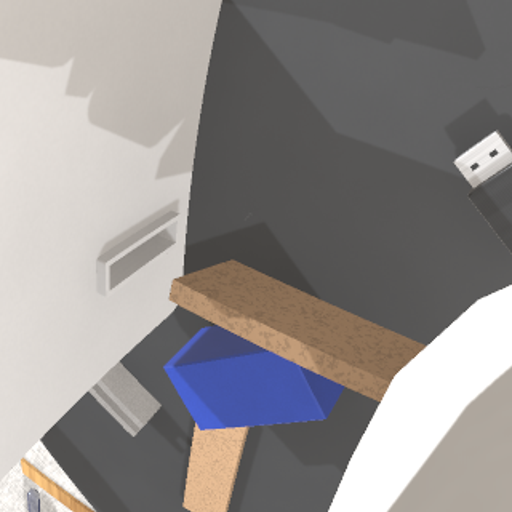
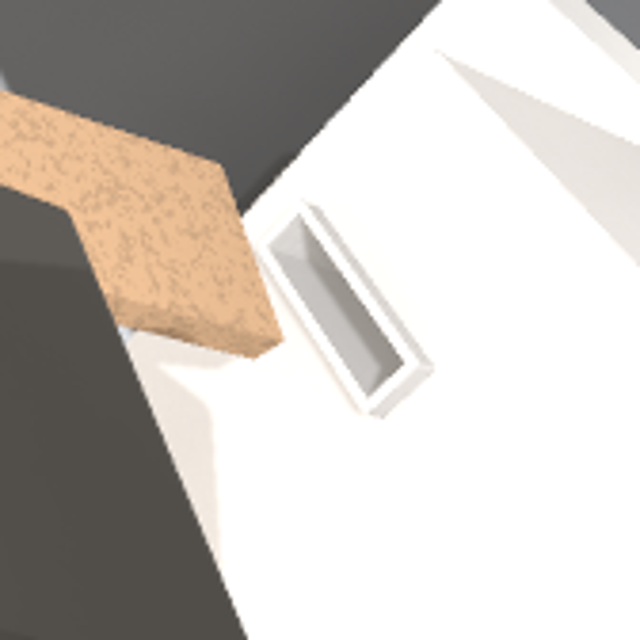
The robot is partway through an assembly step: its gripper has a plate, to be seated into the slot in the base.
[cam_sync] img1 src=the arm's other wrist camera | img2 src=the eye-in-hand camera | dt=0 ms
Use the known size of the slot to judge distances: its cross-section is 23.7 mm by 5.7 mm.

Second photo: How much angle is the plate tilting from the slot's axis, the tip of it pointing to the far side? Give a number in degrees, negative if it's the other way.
+3
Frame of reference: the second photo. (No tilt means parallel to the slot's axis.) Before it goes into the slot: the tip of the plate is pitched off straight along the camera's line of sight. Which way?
Away from the lens
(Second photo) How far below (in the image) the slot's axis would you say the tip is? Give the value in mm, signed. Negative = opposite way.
-1.0
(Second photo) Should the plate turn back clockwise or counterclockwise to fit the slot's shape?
counterclockwise
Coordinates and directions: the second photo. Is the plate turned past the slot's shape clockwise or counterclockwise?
clockwise
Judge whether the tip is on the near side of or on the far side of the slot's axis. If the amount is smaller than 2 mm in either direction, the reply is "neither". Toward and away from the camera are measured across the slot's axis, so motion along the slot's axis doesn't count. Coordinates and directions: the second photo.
neither
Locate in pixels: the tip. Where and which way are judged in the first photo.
[202, 277]
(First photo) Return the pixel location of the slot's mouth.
[145, 253]
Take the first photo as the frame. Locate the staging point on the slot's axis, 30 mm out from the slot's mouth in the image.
[266, 306]
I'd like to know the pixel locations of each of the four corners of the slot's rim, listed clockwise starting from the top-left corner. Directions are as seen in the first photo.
[109, 265], [177, 220], [175, 242], [110, 290]
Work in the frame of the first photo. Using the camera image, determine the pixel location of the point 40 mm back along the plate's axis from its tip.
[377, 359]
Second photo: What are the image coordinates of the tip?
[238, 259]
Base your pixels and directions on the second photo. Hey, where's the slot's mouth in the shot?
[331, 301]
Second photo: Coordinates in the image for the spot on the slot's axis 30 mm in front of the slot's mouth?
[128, 231]
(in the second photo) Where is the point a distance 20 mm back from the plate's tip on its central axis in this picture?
[101, 218]
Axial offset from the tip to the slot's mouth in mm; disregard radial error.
14.3 mm
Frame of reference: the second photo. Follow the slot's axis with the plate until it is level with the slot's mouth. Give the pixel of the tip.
[330, 291]
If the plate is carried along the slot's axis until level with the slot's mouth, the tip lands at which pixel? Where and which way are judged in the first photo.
[147, 253]
